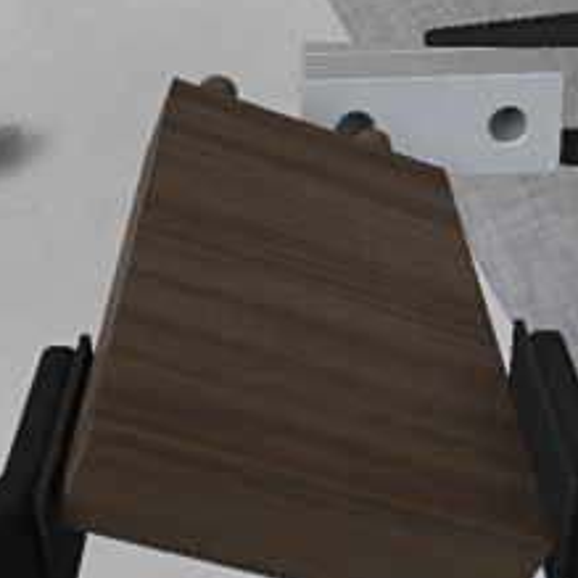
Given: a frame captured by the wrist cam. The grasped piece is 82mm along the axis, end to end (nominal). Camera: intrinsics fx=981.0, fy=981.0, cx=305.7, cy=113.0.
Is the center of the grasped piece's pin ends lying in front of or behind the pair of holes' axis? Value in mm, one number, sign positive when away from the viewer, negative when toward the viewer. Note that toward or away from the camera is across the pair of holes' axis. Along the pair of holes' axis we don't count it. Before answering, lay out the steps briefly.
Leading end at [295, 118], pair of holes at [432, 128]
Gap along the axis ≈ 10.5 mm
Pushed straight in, it lands at [294, 96]
Its miss has a component of 61.6 px toward the viewer
Scale that way ≈ 5.38 px/mm
Offset = 61.6 / 5.38 = 11.4 mm
Answer: -11.4
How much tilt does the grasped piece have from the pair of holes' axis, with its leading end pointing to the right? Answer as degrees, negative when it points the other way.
+1
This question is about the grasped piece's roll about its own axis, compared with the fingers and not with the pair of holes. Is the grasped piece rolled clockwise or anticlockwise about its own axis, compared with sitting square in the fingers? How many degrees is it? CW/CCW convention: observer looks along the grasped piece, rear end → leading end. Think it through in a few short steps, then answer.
Across its leading end, its midline runs from [199, 85] to [388, 150]
Square in the fingers, that would run from [194, 121] to [397, 115]
So it's rolled about 23° clockwise
Answer: 23° clockwise
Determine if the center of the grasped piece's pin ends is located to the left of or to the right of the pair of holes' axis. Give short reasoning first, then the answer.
Leading end at [295, 118], pair of holes at [432, 128]
Gap along the axis ≈ 10.5 mm
Pushed straight in, it lands at [294, 96]
Its miss has a component of 127.4 px to the left
Scale that way ≈ 5.78 px/mm
Offset = 127.4 / 5.78 = 22.0 mm
Answer: left
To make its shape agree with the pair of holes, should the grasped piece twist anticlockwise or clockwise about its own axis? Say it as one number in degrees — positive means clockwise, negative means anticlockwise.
-23
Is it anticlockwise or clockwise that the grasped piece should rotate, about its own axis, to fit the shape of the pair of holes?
anticlockwise
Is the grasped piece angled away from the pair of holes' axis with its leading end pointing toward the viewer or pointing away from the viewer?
toward
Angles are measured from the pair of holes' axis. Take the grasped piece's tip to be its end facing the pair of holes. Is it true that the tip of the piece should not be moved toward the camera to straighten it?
Yes
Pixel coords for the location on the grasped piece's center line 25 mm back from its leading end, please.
[298, 198]
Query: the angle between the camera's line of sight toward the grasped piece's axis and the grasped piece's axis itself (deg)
27
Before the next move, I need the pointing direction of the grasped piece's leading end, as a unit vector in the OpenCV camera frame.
[-0.02, -0.44, 0.90]
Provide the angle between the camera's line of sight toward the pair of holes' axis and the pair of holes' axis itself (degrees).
23
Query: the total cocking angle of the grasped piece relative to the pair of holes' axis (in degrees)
5
